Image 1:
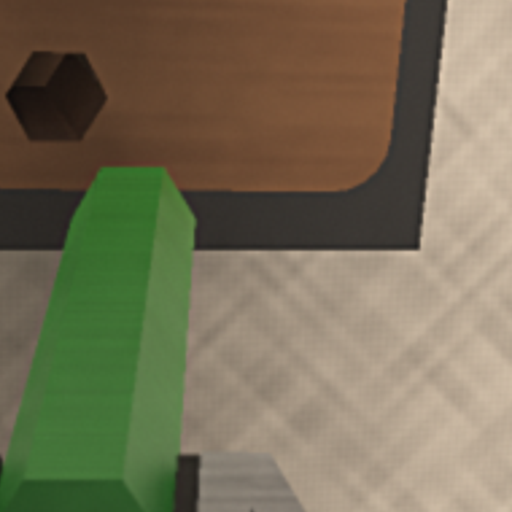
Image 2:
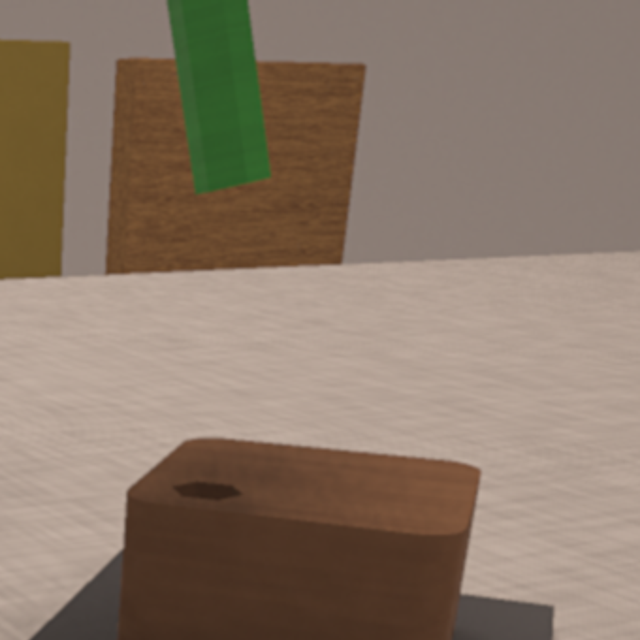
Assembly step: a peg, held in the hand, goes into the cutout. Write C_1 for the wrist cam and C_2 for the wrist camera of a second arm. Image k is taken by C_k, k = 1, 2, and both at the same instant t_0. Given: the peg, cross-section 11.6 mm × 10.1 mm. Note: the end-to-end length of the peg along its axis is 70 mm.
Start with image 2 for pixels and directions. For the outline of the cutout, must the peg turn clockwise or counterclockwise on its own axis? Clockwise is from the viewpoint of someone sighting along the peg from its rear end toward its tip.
clockwise
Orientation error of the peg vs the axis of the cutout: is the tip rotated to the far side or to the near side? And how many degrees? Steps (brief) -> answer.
If it were straight, the peg would be seen about 87° from end-on
It's seen about 89° from end-on
Its rear end leans 89 - 87 = 2° to the far side, so its tip points to the near side
Answer: 2° to the near side
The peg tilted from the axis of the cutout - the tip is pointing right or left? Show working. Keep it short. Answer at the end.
Tip at [233, 186]
20 mm back along its center line: [213, 44]
If it were straight, that would be at [245, 39]
The difference has a component of 32.4 px left
At about 6.89 px/mm, that's 32.4 / 6.89 = 4.7 mm
Its rear end leans asin(4.7 / 20) = 14° that way, so its tip points right
Answer: right
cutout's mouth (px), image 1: [56, 97]
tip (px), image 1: [133, 218]
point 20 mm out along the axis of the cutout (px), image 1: [85, 138]
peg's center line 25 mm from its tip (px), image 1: [118, 306]
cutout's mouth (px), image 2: [207, 490]
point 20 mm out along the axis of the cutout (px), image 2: [217, 369]
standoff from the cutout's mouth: 47.7 mm
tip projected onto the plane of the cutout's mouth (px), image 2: [206, 491]
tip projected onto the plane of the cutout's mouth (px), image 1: [56, 103]
